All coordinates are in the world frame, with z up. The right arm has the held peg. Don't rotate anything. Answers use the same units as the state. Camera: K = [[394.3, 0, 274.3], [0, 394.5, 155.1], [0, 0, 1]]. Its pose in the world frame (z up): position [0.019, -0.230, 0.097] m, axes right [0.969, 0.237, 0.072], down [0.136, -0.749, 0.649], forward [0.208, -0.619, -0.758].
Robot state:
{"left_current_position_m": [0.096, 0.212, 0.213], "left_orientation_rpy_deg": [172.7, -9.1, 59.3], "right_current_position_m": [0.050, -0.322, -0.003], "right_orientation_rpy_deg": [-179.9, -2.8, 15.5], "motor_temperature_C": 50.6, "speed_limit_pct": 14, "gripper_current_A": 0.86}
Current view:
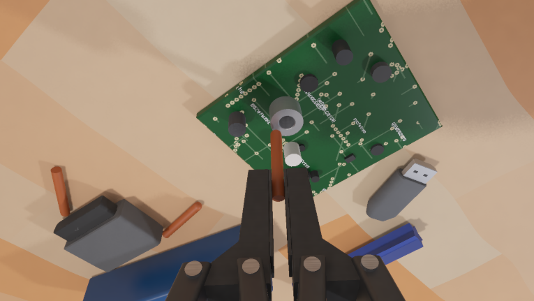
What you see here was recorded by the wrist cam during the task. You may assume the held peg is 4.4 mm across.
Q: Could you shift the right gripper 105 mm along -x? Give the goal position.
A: [-0.055, -0.322, -0.003]

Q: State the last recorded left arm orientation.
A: [172.7, -9.1, 59.3]
